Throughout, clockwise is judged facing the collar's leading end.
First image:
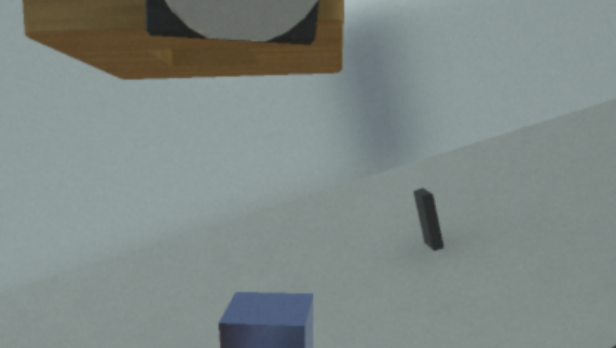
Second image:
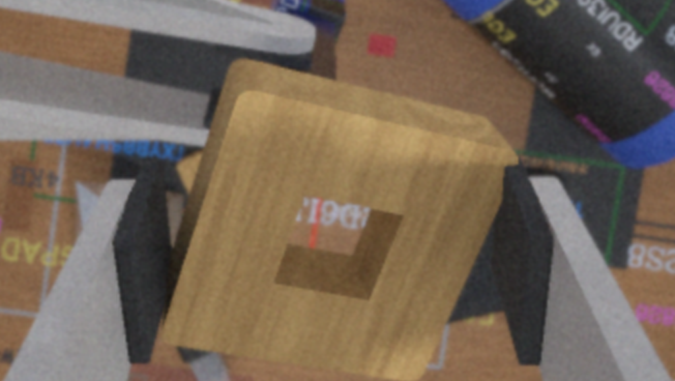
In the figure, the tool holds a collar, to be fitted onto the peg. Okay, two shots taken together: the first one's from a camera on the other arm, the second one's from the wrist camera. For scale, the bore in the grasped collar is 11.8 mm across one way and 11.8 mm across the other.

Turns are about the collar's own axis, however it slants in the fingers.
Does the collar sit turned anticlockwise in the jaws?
Yes
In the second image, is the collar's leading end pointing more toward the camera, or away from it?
Away
